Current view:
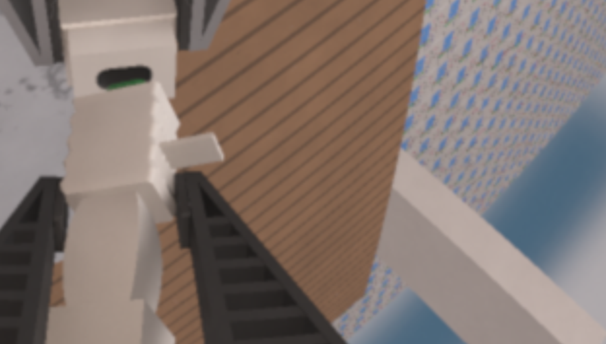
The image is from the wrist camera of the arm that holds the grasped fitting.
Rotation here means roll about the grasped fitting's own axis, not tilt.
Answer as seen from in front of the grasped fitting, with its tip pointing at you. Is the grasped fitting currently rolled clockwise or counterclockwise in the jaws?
Clockwise

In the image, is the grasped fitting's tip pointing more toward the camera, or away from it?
Away
